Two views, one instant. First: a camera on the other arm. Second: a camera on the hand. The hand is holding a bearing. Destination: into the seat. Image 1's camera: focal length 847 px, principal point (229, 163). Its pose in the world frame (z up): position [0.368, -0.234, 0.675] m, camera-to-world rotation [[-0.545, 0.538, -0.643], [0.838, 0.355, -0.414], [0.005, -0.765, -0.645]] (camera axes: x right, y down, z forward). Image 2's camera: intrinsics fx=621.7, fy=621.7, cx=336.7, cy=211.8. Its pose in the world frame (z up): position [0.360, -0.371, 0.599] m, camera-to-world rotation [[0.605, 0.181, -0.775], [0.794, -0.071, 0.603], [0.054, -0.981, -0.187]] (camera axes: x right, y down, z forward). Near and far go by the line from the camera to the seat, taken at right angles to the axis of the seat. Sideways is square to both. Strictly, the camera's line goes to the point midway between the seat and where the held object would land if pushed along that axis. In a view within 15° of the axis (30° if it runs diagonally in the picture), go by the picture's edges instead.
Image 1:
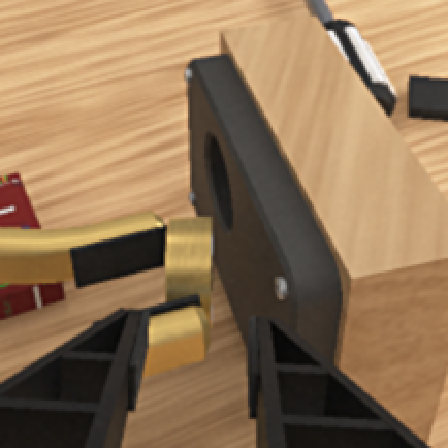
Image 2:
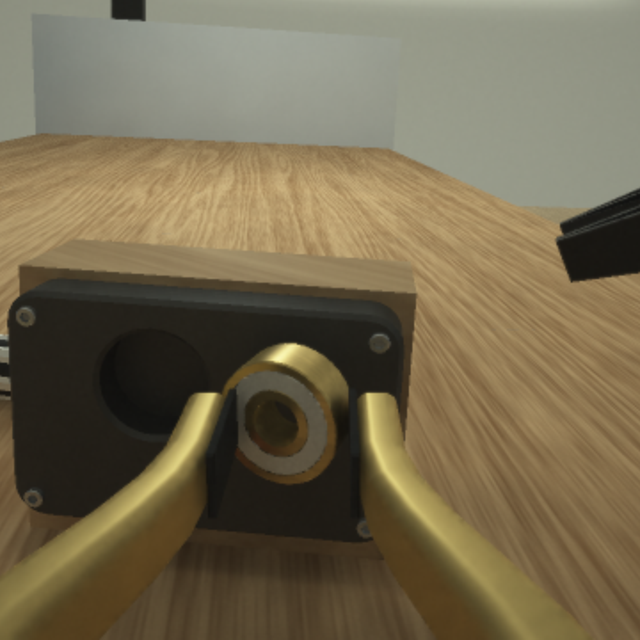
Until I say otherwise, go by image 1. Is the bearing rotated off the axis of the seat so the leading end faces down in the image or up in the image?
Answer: down
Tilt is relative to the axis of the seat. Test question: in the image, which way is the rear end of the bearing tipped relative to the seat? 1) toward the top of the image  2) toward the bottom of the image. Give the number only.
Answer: 1
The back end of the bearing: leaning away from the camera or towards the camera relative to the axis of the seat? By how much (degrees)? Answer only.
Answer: 11° away
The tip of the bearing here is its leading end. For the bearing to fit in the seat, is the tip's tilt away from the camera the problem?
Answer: No
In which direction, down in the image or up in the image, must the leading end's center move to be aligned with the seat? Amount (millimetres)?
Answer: 20.2 mm up
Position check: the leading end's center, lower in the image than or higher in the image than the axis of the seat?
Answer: lower
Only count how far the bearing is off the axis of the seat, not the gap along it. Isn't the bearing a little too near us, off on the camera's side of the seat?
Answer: Yes
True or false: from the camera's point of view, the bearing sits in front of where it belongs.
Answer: True
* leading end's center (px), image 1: (211, 273)
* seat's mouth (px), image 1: (218, 183)
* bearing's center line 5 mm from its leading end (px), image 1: (188, 272)
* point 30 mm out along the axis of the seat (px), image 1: (99, 205)
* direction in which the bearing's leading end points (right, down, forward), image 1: [1.00, 0.01, 0.00]
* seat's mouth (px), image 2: (152, 386)
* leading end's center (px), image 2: (295, 401)
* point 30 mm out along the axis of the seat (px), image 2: (90, 465)
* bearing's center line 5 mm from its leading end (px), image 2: (285, 413)
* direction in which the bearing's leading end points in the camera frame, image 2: [0.34, -0.16, 0.93]
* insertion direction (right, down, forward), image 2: [0.06, -0.18, 0.98]
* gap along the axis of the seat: 10.6 mm
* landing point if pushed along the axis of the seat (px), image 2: (301, 378)
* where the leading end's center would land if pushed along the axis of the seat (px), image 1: (258, 263)
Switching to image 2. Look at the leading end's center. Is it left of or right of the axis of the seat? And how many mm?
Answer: 28.1 mm right
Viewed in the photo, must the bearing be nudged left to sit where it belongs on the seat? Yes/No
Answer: Yes
